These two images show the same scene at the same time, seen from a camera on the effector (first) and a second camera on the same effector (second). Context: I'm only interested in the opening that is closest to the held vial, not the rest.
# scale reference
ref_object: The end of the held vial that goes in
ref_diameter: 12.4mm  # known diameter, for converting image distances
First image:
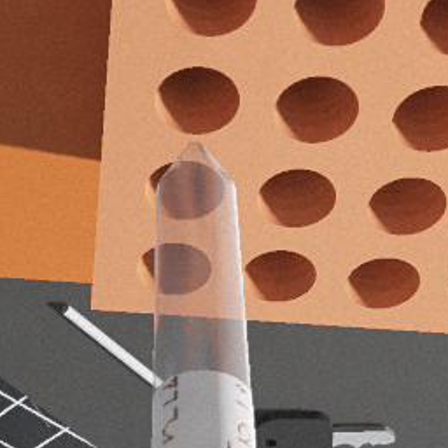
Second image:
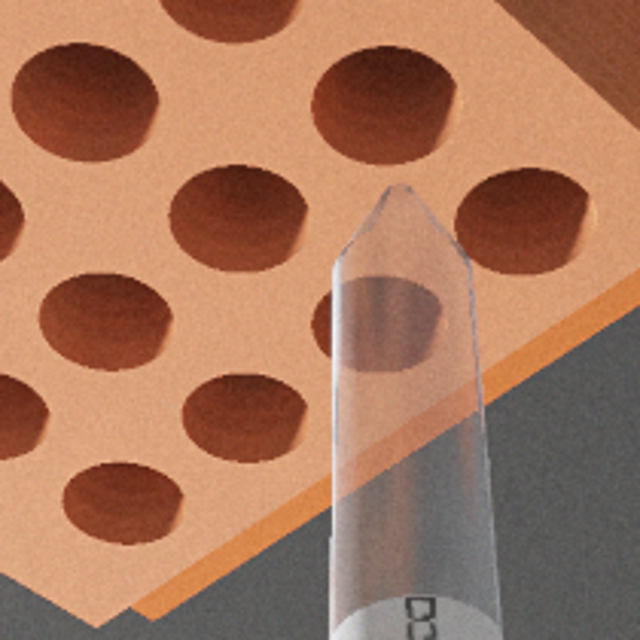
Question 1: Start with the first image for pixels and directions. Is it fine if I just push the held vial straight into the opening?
Yes. It's lined up and straight, so slide it straight in.
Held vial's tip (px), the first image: [194, 148]
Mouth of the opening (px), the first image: [197, 101]
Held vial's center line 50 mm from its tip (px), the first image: [201, 399]
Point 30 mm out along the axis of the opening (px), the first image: [200, 220]
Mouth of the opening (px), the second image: [386, 107]
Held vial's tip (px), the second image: [399, 195]
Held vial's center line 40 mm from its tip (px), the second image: [412, 534]
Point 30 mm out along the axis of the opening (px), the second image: [391, 315]
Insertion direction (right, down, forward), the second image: [0.01, -0.62, 0.79]
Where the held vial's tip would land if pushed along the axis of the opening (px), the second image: [396, 106]
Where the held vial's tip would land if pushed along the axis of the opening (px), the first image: [193, 98]
